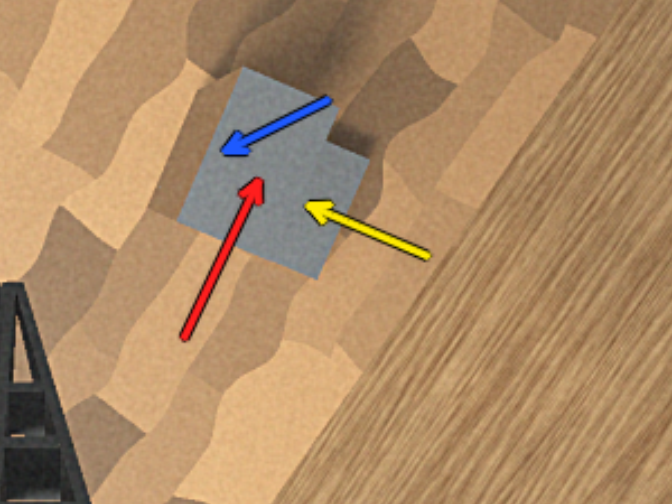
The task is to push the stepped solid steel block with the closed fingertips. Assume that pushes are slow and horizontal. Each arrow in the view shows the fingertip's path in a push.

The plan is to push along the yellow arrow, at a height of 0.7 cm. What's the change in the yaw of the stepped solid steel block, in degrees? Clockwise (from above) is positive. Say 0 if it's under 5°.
0

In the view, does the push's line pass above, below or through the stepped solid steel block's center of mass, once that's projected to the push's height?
Through it

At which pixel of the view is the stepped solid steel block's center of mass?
[239, 170]

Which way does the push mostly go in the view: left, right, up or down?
left

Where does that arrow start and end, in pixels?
From [426, 255] to [310, 205]
